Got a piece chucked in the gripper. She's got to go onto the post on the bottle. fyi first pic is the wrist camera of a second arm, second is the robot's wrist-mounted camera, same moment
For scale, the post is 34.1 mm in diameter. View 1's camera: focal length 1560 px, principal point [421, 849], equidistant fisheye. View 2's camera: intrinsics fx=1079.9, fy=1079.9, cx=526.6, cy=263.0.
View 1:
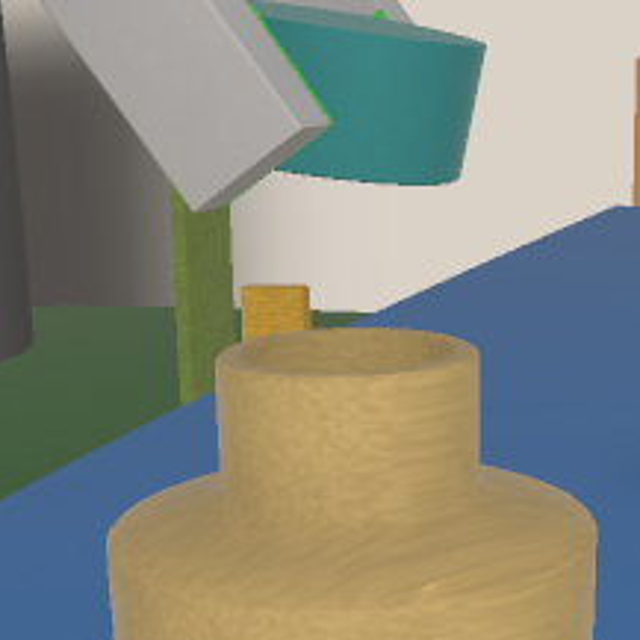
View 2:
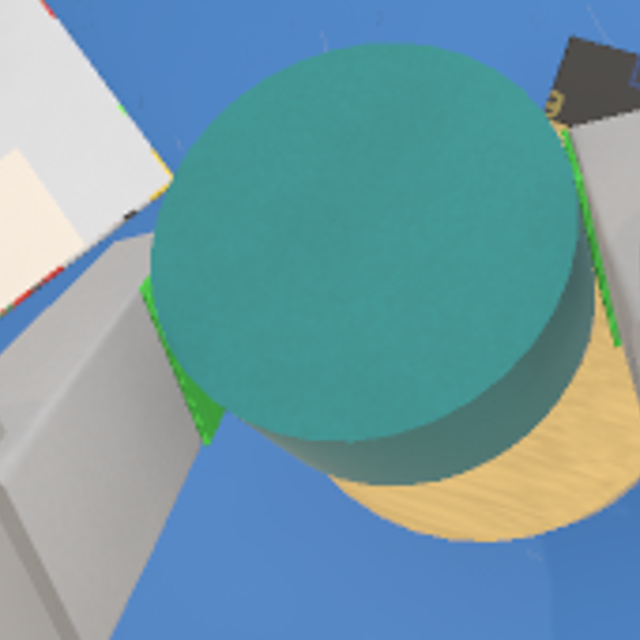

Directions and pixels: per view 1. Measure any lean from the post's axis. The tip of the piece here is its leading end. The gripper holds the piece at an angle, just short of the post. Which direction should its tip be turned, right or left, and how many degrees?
Right, 11 degrees

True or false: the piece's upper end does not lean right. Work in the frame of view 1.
false

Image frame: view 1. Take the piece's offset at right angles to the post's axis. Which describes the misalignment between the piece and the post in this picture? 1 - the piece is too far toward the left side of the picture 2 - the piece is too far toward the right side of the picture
1

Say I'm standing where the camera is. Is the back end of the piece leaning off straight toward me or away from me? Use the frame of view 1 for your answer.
Toward

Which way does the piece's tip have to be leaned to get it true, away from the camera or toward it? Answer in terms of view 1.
Toward

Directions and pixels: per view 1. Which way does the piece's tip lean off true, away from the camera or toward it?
Away

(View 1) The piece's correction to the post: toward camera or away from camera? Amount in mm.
Toward camera, 5 mm.

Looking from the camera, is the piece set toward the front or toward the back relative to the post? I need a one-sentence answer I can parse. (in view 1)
It is set toward the back.
